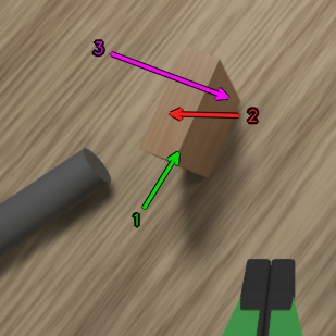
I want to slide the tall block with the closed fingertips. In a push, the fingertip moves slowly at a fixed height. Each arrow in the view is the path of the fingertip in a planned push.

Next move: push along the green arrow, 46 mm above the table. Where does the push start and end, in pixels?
From (144, 207) to (177, 153)

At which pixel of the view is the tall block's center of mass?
(198, 120)

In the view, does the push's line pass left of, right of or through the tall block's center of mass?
Through it

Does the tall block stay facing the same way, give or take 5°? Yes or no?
Yes
